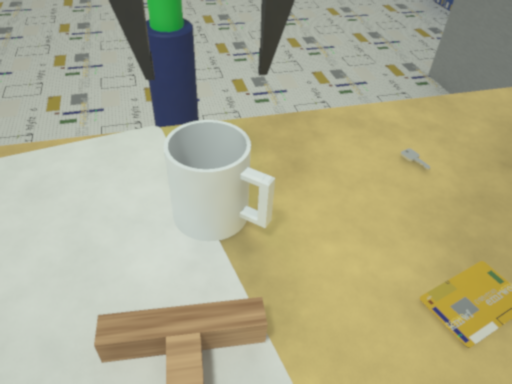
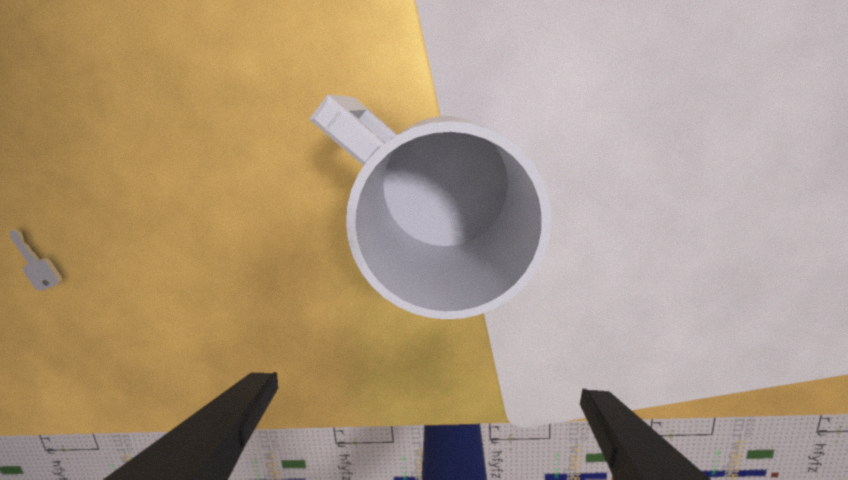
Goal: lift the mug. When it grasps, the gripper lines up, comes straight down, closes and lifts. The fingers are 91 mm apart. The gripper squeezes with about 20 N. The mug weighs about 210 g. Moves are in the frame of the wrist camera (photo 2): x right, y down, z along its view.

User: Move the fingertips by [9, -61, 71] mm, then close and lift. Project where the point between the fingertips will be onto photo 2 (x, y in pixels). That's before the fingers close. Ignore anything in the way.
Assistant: [446, 203]

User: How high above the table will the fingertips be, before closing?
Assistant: 47 mm

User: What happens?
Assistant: It's held firmly, and lifts cleanly.

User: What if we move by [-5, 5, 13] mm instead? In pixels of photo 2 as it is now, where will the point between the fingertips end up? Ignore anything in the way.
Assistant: [412, 388]

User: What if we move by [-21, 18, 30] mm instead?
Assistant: [370, 408]

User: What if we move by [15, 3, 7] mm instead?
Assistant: [475, 390]

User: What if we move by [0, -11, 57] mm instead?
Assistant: [426, 316]

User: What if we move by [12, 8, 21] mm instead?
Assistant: [462, 390]

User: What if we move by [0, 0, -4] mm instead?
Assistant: [427, 392]

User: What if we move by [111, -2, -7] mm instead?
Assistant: [818, 389]

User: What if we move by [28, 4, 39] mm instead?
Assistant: [498, 363]
